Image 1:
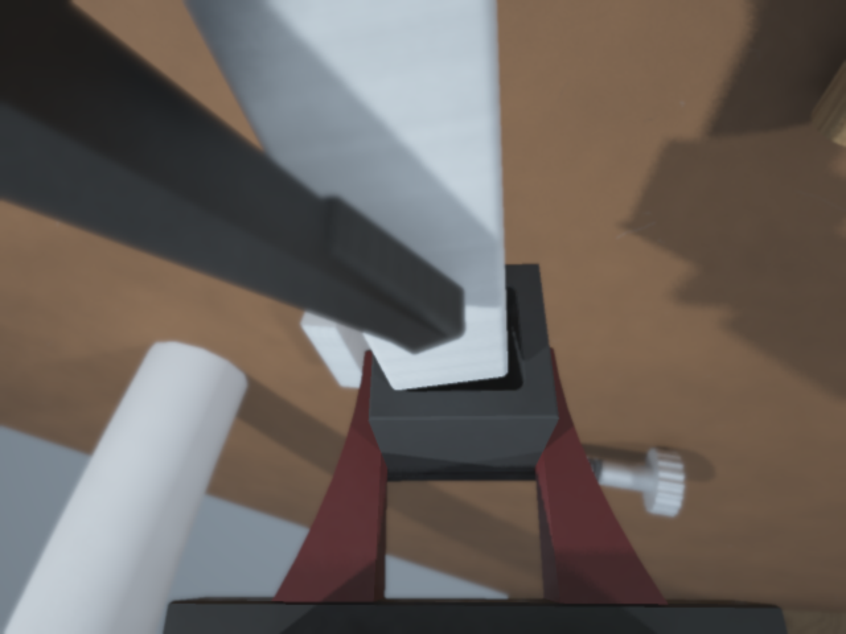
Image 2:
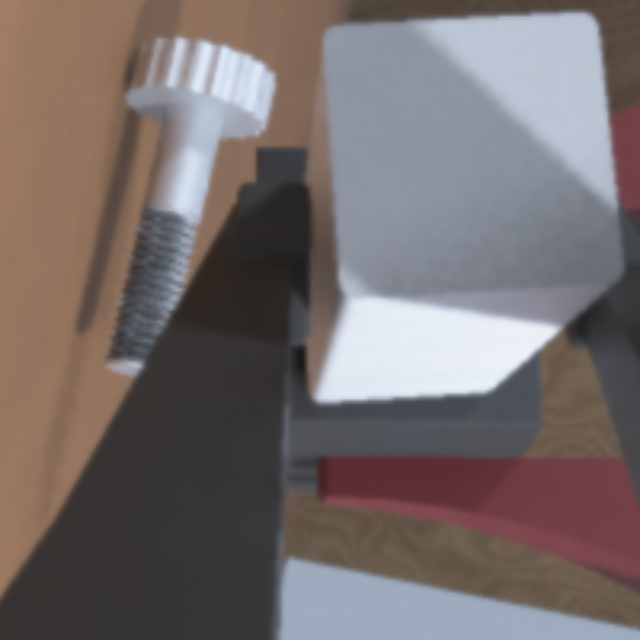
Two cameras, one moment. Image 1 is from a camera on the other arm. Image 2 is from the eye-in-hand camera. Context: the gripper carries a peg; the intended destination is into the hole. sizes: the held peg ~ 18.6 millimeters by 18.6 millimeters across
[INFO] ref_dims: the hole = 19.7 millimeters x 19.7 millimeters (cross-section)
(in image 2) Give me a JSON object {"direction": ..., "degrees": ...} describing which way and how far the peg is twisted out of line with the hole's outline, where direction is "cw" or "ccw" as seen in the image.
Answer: {"direction": "ccw", "degrees": 5}
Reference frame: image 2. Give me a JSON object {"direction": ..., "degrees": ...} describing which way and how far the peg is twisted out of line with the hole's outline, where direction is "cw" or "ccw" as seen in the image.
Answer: {"direction": "ccw", "degrees": 5}
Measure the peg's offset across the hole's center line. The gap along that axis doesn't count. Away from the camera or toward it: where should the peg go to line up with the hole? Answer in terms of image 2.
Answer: Away from it
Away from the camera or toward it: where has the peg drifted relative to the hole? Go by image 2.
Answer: Toward it
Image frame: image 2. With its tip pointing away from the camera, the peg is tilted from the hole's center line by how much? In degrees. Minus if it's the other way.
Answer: +5
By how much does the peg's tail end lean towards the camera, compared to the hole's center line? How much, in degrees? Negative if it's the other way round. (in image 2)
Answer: +5
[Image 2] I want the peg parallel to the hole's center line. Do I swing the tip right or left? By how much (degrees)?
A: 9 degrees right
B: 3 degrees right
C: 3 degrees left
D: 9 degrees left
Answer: B
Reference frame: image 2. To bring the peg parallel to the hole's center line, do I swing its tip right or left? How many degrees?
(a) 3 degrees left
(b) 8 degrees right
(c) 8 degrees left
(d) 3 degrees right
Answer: d
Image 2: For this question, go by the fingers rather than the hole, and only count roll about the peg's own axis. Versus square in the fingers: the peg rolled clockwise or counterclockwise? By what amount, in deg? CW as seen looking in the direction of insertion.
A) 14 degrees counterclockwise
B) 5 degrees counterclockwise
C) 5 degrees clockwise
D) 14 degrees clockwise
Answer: B
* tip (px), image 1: [443, 330]
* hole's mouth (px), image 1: [460, 334]
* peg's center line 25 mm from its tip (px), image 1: [420, 239]
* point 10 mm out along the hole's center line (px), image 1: [460, 302]
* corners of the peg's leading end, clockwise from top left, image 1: [386, 291], [492, 276], [508, 375], [391, 390]
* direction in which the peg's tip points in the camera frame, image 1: [0.15, 0.48, 0.87]
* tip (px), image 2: [396, 304]
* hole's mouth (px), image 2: [396, 282]
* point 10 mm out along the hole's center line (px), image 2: [401, 254]
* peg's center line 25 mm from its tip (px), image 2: [419, 258]
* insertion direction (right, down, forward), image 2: [-0.01, 0.32, 0.95]
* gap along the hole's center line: 1.3 mm
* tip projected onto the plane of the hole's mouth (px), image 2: [395, 308]
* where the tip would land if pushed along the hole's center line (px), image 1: [443, 334]
